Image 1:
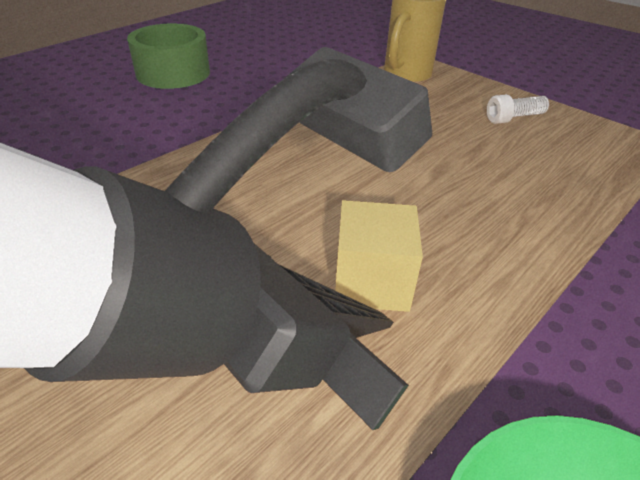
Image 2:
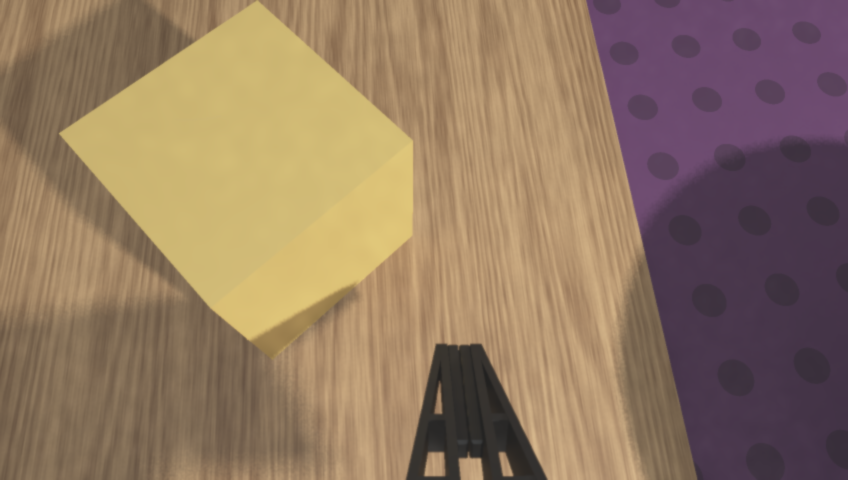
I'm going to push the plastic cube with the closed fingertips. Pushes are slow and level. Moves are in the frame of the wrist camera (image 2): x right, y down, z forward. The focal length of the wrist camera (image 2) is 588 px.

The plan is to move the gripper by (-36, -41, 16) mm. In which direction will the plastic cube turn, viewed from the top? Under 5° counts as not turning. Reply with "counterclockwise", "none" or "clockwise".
counterclockwise

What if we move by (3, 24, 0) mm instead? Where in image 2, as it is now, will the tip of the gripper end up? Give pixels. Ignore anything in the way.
(472, 460)

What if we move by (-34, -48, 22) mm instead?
(321, 147)
